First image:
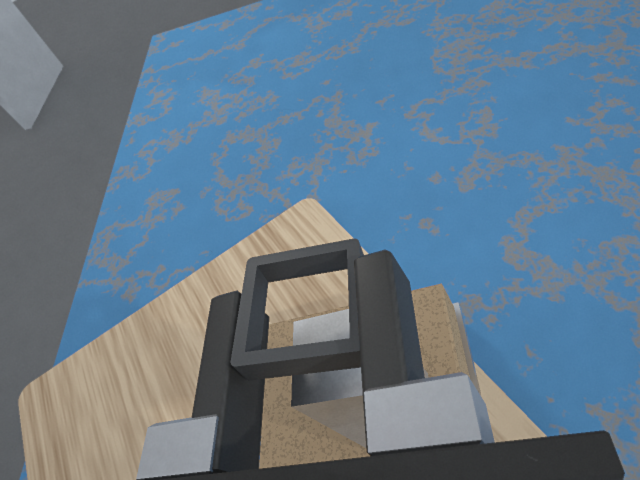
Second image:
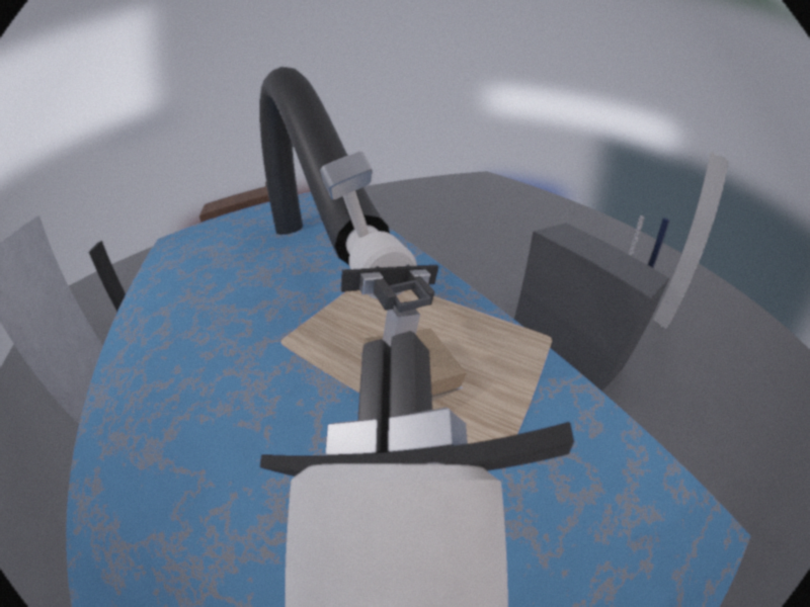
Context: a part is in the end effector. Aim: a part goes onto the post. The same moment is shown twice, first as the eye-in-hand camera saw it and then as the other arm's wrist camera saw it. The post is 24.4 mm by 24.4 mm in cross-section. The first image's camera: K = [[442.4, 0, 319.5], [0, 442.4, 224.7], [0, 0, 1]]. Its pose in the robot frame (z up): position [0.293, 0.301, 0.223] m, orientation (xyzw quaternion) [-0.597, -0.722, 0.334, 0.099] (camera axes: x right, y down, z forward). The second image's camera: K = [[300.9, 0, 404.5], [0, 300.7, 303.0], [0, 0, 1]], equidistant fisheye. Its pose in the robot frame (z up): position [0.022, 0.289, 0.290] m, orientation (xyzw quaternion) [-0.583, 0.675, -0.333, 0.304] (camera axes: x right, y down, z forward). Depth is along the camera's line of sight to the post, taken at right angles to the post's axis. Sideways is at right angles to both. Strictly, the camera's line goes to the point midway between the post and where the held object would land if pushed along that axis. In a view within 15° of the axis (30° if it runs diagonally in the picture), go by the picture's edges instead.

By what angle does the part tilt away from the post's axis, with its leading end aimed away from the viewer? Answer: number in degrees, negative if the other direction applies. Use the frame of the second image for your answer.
8
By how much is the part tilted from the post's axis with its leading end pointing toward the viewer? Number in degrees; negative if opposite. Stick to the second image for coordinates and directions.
-8
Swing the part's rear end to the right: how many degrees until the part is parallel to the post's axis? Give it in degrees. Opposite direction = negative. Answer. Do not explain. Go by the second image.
5
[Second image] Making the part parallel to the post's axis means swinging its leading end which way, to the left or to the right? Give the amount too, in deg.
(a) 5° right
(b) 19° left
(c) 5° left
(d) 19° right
c
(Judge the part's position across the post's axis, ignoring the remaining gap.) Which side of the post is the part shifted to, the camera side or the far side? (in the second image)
The camera side, 4.4 mm.
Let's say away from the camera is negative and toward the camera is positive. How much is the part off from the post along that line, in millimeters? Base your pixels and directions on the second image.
+4.4 mm
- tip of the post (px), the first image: (331, 353)
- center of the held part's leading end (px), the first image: (309, 315)
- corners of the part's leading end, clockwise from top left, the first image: (258, 275), (365, 256), (373, 366), (244, 381)
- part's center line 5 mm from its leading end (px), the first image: (302, 304)
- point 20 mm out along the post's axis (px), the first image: (296, 324)
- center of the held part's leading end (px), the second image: (408, 299)
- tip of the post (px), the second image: (404, 308)
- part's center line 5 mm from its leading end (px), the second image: (408, 294)
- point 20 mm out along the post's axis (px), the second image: (407, 291)
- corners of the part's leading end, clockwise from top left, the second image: (386, 293), (415, 286), (430, 305), (399, 313)
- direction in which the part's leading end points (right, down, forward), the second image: [-0.05, 0.77, 0.63]
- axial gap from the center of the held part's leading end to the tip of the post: 14.3 mm
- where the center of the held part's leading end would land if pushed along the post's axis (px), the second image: (405, 311)
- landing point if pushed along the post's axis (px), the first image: (332, 336)
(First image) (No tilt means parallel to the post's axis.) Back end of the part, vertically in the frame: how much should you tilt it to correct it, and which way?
9°, down
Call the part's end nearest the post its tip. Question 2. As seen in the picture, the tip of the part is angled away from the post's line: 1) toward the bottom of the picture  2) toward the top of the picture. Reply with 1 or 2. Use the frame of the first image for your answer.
1
